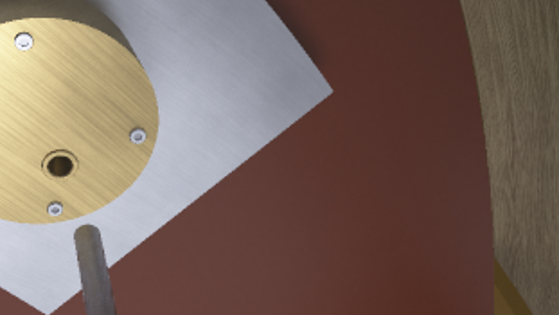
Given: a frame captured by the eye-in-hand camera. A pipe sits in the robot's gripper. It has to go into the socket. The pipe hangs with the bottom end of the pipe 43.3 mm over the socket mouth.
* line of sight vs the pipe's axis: 39 deg
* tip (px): (86, 234)
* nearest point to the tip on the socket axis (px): (72, 238)
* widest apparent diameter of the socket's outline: 24 px
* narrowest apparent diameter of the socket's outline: 20 px
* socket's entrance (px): (60, 166)
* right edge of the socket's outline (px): (72, 164)
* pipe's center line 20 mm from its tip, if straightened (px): (94, 277)
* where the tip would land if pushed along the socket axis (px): (72, 163)
